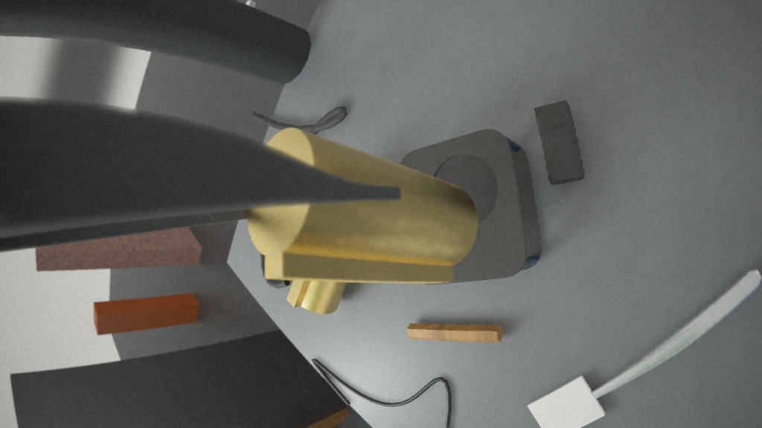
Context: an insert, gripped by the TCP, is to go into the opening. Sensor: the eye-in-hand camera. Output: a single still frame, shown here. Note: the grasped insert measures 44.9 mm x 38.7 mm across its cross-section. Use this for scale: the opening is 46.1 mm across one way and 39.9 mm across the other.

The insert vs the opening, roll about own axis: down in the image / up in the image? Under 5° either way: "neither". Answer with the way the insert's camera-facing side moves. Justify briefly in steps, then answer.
Across its leading end, its midline runs from (437, 178) to (443, 275)
Matched to the opening, that would run from (437, 178) to (443, 275)
So it's rolled about 0°
So: neither
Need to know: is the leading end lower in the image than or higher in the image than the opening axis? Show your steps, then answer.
Leading end at (440, 225), opening at (462, 190)
Gap along the axis ≈ 33.0 mm
Pushed straight in, it lands at (469, 225)
Its miss has a component of 34.1 px down in the image
Scale that way ≈ 1.89 px/mm
Offset = 34.1 / 1.89 = 18.0 mm
So: lower
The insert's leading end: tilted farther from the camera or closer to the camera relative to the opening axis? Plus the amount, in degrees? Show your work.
Leading end at (440, 225)
50 mm back along its center line: (358, 208)
If it were straight, that would be at (370, 226)
The difference has a component of 15.2 px farther from the camera
At about 2.24 px/mm, that's 15.2 / 2.24 = 6.8 mm
Its back end leans asin(6.8 / 50) = 8° that way, so its leading end points closer to the camera
So: closer, 8°
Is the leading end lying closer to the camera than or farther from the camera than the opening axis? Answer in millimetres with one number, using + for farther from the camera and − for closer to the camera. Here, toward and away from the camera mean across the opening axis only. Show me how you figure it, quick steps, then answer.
Leading end at (440, 225), opening at (462, 190)
Gap along the axis ≈ 33.0 mm
Pushed straight in, it lands at (469, 225)
Its miss has a component of 10.0 px closer to the camera
Scale that way ≈ 1.71 px/mm
Offset = 10.0 / 1.71 = 5.8 mm
So: -5.8
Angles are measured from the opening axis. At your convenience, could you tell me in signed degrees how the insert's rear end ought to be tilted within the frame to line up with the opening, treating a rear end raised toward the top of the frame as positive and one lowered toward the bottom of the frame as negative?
-7°
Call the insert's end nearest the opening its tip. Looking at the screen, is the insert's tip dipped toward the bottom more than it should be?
Yes
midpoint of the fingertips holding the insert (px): (340, 203)
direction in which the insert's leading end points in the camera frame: [0.69, 0.15, 0.71]
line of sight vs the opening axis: 25°
